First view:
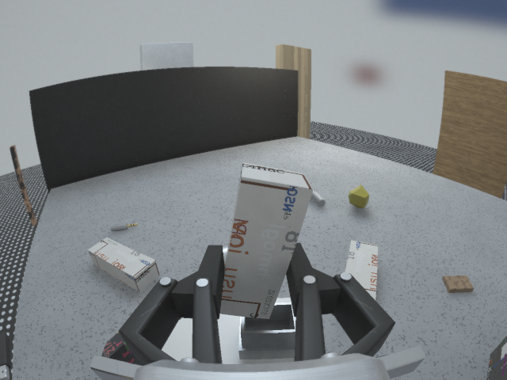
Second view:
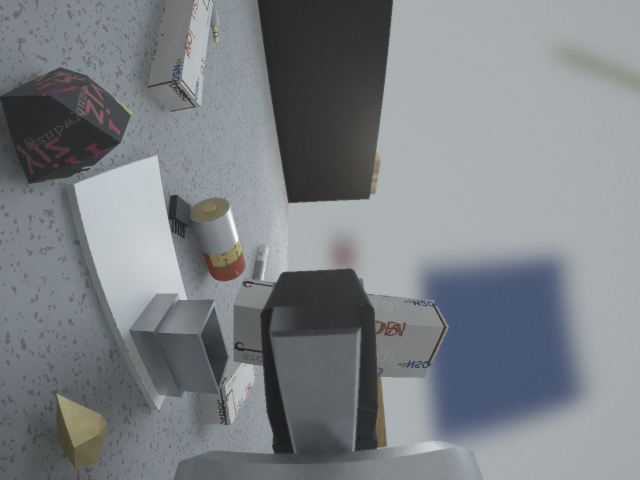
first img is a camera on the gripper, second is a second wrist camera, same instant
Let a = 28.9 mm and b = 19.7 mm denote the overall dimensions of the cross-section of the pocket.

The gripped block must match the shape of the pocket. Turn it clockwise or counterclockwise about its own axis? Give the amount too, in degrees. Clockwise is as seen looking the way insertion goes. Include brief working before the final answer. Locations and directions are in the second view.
Across its tip, its midline runs from (237,346) to (238,290)
Matched to the pocket, that would run from (237,346) to (238,289)
So it's rolled about 1° counterclockwise
=> Clockwise, 1°
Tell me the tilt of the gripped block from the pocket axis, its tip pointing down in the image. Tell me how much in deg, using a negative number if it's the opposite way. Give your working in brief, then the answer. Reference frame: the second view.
Tip at (238,320)
50 mm back along its center line: (366,335)
If it were straight, that would be at (369,314)
The difference has a component of 20.2 px down in the image
At about 2.57 px/mm, that's 20.2 / 2.57 = 7.9 mm
Its tail end leans asin(7.9 / 50) = 9° that way, so its tip points up in the image
=> -9
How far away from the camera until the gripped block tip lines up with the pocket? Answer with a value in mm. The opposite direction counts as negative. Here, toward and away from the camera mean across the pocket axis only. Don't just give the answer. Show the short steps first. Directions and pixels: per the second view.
The second view: tip at (238,320), pocket at (215,347)
The first view: tip at (244,304), pocket at (268,317)
Let g be the gap along the axis, d the offset away from the second view's camera, and s the offset downward in the second view
s ≈ -11.1 mm
In the second view it looks 8.6 mm out along the axis: 0.94 g + 0.33 d + 0.01 s = 8.6
In the first view it looks -14.1 mm across the axis (right is positive): 0.57 d + 0.82 s = -14.1
Solving: g = 12.3 mm, d = -8.8 mm
=> 8.8
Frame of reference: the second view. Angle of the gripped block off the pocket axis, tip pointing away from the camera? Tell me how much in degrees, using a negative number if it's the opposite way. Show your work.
If it were straight, the gripped block would be seen about 75° from end-on
It's seen about 82° from end-on
Its tail end leans 82 - 75 = 7° away from the camera, so its tip points toward the camera
=> -7
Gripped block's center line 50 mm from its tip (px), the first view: (262,232)
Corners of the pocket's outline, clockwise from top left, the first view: (244,305), (291,304), (294,329), (243,330)
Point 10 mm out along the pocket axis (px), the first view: (269,306)
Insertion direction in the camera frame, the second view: [-1.00, 0.05, 0.00]
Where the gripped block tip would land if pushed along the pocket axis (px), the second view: (208,320)
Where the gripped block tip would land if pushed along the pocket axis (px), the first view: (244,317)
